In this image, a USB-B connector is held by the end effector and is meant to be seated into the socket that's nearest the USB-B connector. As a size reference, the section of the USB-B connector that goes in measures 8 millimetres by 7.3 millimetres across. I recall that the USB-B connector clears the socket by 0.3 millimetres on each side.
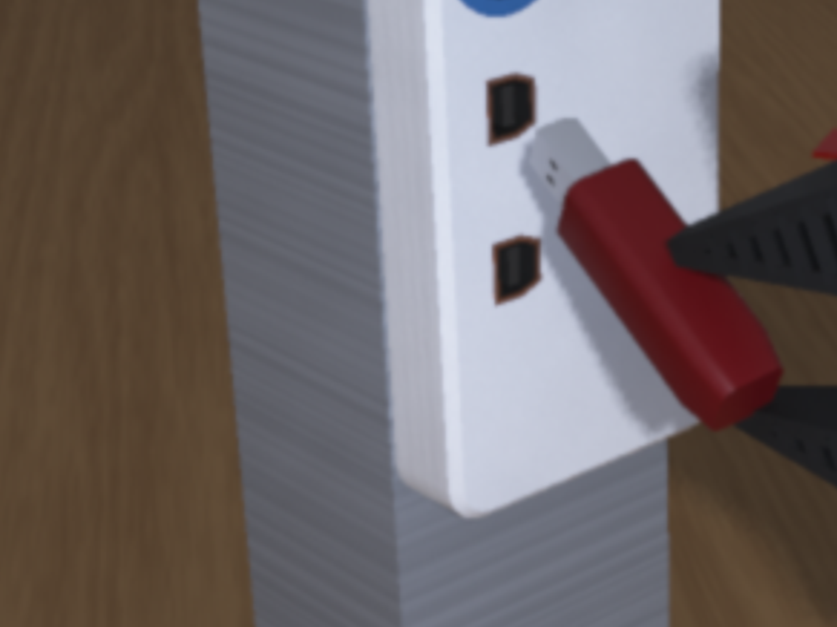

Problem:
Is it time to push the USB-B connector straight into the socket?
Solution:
Not yet. Tilt the USB-B connector's tail end 30° toward the top of the picture and 13° nearer to the camera, pivoting on its leading end. Twist it 13° clockwise, as seen from its tail end. Move the USB-B connector 2.2 mm toward the top of the picture and 4.2 mm further from the camera. Then push it straight in.

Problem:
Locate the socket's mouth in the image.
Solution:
(511, 107)

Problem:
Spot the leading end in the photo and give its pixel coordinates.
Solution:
(552, 136)

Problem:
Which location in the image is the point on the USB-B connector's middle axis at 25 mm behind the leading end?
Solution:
(644, 260)

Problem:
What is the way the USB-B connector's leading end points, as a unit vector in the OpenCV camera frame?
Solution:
[-0.54, -0.75, 0.38]

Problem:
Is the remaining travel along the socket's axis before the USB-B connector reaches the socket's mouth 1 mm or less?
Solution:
No

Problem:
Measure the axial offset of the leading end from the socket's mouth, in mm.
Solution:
15.1 mm

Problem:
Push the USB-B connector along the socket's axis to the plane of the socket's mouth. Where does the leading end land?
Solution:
(487, 114)

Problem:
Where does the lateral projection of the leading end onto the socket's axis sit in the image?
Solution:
(576, 128)

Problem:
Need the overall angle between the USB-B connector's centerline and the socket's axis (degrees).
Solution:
33°
